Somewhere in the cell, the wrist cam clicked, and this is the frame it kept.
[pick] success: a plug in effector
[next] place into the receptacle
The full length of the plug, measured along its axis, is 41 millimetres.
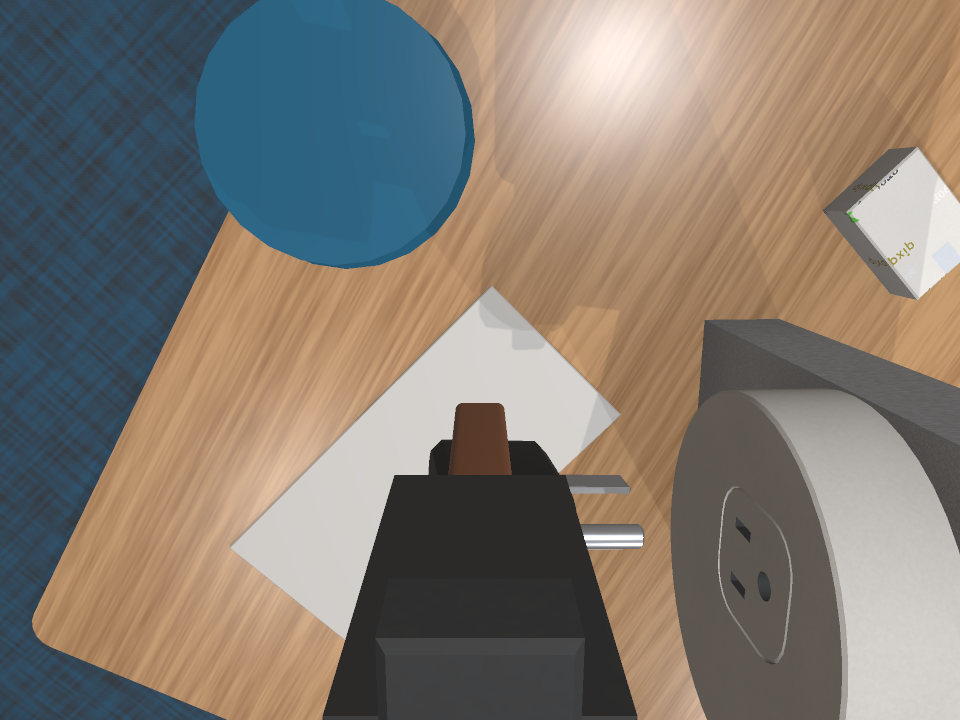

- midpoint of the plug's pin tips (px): [630, 522]
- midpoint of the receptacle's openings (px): [750, 570]
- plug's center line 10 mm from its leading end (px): [584, 522]
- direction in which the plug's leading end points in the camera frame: [0.99, 0.03, 0.15]
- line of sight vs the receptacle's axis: 67°
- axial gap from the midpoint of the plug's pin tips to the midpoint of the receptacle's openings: 22.8 mm
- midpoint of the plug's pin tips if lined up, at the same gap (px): [639, 574]
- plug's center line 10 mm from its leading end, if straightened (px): [583, 524]
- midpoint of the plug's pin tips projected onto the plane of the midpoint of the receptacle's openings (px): [738, 519]

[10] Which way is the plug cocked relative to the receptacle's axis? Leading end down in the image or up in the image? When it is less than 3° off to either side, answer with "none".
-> none

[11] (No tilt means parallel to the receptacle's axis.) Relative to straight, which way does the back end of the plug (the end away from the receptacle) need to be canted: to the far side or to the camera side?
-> Far side

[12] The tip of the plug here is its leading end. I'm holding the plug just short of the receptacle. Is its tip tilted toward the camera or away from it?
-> Away from the camera.

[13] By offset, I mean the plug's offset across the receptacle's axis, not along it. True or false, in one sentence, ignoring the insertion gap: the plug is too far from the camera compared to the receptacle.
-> True, it is too far from the camera.
